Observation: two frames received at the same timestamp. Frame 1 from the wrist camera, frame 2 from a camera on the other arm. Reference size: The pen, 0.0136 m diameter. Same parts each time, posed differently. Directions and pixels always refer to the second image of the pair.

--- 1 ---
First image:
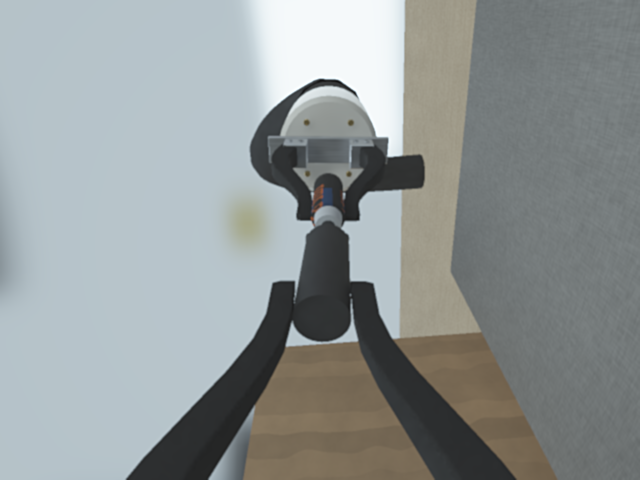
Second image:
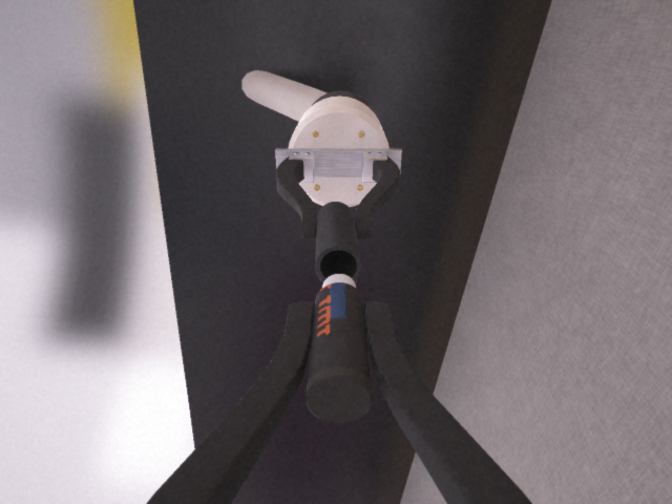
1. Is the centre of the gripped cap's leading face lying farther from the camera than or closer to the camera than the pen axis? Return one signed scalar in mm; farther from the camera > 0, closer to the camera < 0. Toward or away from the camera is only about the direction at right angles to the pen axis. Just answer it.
-0.2
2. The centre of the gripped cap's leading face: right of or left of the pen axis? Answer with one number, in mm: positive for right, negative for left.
-0.3
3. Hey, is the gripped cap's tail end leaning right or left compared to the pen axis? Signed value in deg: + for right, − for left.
-2
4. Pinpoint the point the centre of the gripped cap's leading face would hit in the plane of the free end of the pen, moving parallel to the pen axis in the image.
[338, 279]
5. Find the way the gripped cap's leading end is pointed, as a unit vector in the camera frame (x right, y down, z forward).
[0.03, 0.46, -0.89]

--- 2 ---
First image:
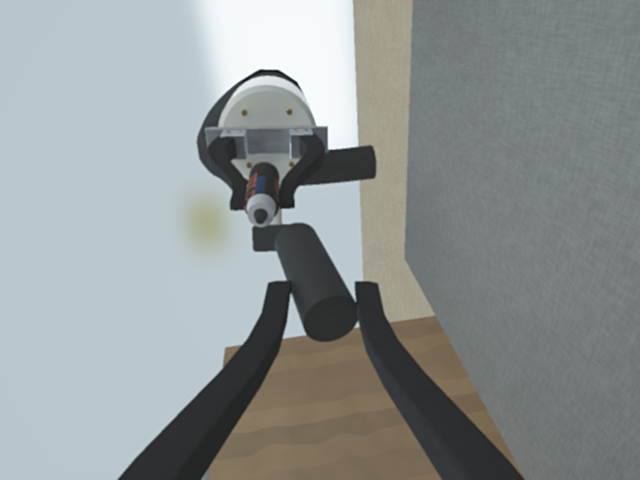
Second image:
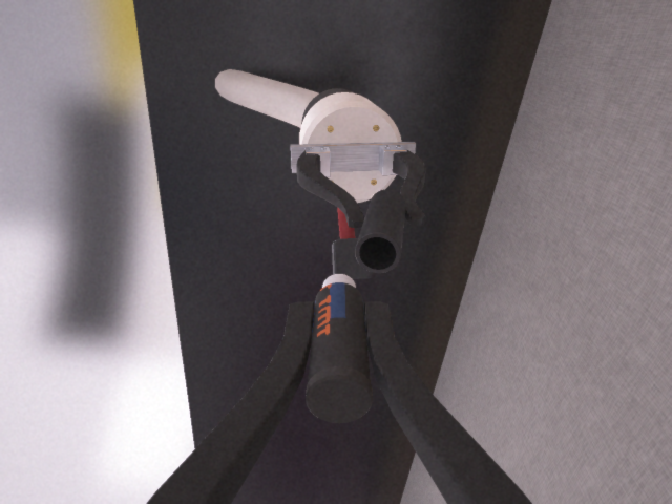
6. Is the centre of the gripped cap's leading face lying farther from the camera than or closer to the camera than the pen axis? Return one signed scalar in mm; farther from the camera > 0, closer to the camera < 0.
-2.8
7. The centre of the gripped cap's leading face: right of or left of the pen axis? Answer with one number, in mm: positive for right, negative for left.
15.8
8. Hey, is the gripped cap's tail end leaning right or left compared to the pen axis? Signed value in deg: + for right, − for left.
11
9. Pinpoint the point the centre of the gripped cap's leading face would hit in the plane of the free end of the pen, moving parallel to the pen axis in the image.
[380, 269]
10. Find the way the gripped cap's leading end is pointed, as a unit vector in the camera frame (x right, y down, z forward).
[-0.18, 0.48, -0.86]
